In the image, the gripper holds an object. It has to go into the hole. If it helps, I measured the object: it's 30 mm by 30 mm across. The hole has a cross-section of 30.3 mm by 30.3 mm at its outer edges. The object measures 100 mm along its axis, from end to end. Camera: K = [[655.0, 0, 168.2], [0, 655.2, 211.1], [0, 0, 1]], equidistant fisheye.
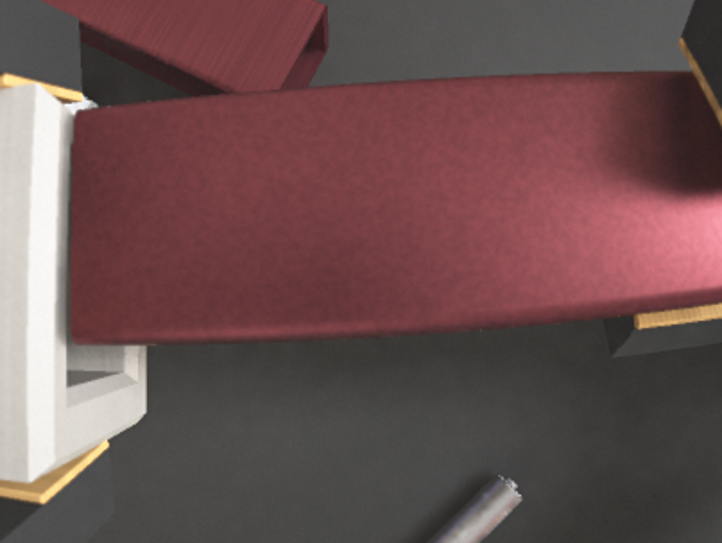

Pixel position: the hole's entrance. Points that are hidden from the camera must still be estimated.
(108, 280)
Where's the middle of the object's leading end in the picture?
(110, 239)
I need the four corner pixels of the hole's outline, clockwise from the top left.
(75, 159), (136, 198), (135, 372), (71, 391)
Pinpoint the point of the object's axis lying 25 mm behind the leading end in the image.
(287, 229)
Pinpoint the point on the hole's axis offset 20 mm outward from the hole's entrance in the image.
(241, 279)
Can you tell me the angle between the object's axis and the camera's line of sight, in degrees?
72
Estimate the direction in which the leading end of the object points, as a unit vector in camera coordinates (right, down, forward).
[-0.97, 0.06, 0.23]
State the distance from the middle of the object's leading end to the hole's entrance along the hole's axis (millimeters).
2
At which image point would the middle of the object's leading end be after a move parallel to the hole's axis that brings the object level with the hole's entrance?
(96, 240)
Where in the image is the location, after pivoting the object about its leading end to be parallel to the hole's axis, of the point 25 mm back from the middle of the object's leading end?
(288, 235)
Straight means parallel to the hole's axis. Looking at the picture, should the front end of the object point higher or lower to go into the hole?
higher
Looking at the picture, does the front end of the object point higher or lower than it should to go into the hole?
lower
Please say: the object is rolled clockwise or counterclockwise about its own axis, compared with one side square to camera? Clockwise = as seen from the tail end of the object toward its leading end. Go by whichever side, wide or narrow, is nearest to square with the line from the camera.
Clockwise
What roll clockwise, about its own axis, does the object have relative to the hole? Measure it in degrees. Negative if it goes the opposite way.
2
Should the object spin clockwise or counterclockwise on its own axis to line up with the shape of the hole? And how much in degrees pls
2° counterclockwise
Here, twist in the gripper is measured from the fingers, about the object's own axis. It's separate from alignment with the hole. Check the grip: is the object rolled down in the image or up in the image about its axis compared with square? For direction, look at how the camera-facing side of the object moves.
Down
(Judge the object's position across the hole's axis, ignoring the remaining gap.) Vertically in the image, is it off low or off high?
High
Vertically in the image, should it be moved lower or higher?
Lower
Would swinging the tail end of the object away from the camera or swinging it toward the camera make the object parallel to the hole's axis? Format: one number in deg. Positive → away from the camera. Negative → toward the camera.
1
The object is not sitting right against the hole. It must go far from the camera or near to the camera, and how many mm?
Far from the camera, by 5 mm.
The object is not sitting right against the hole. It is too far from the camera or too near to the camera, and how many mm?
Too near to the camera, by 5 mm.
